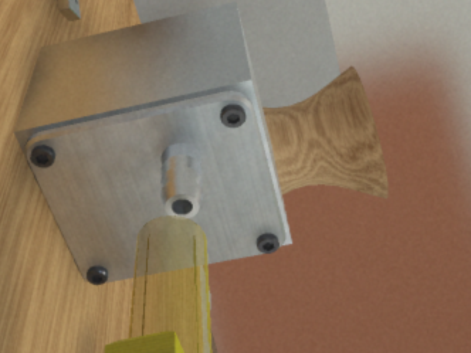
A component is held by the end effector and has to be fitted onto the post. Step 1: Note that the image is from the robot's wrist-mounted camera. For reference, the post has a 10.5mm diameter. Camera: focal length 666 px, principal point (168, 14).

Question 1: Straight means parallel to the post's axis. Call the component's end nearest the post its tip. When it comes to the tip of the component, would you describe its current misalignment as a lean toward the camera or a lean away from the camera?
Away

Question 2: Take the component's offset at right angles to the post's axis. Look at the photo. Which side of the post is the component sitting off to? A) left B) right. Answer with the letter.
A

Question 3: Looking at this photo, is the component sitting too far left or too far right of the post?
It's sitting too far left.
